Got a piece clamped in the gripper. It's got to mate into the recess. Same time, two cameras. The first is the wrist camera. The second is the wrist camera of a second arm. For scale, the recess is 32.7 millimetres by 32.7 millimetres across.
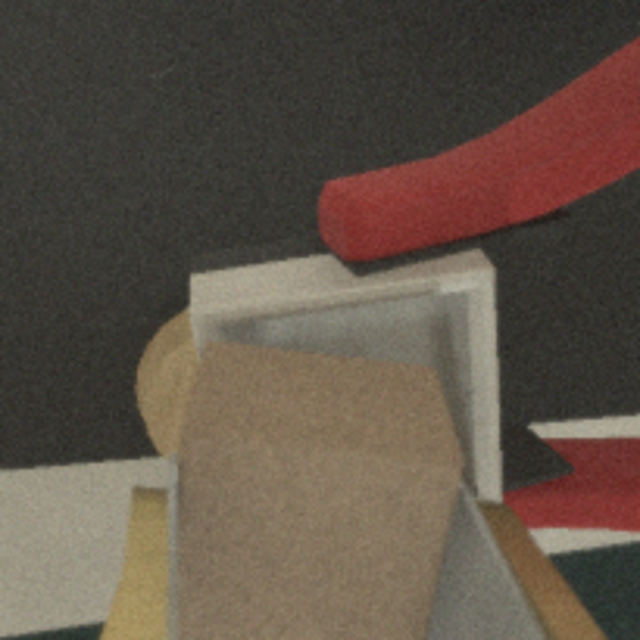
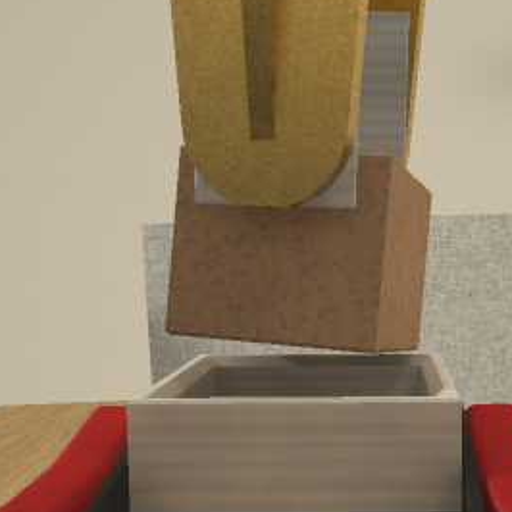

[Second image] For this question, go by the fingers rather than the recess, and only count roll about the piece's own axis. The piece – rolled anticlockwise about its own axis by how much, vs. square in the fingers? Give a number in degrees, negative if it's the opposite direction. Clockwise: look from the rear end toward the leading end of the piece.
-1

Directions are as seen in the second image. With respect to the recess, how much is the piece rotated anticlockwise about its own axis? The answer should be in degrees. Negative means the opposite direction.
-14

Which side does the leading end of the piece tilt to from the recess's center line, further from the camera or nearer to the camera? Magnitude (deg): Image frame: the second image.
Nearer, 5 deg

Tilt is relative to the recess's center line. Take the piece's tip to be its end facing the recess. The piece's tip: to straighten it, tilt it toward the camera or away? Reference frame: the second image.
Away, by 5°.

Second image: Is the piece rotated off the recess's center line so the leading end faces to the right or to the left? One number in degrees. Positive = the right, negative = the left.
-6

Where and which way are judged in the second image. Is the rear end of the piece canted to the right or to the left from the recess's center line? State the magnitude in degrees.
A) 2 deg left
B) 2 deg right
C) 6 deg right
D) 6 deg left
C

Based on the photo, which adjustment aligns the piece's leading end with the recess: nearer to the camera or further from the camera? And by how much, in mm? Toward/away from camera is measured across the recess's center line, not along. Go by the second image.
Nearer, 7.3 mm
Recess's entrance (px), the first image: (354, 421)
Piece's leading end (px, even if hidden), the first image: (305, 450)
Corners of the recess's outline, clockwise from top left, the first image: (217, 332), (470, 294), (480, 503), (252, 532)
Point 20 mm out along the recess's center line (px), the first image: (380, 509)
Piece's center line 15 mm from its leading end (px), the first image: (304, 510)
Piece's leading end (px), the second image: (302, 343)
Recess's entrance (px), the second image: (309, 372)
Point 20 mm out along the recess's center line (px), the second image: (307, 228)
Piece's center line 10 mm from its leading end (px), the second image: (308, 275)
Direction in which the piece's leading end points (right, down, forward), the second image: [-0.09, 1.00, 0.01]
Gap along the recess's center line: 3.3 mm
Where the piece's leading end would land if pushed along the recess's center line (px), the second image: (303, 365)
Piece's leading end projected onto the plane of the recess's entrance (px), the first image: (303, 437)

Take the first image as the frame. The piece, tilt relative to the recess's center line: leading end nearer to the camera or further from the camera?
Further

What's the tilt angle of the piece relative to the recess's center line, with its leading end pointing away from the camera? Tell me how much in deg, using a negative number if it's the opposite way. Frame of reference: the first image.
6
